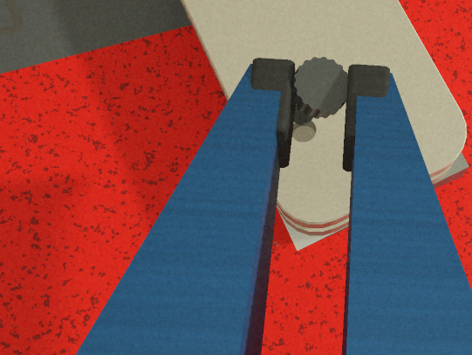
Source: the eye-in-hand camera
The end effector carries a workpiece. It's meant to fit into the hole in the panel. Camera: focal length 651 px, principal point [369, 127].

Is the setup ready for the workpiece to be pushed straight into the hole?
Not yet. Swing the workpiece's rear end 14 deg to the left and 2 deg further from the camera, pivoting on its leading end. Then slide it straight in.
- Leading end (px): [301, 115]
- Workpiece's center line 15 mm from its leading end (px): [316, 93]
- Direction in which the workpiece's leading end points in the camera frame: [-0.30, 0.29, 0.91]
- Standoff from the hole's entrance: 10.5 mm
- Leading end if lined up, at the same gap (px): [301, 116]
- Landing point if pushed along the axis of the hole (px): [303, 129]
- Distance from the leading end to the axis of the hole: 0.1 mm
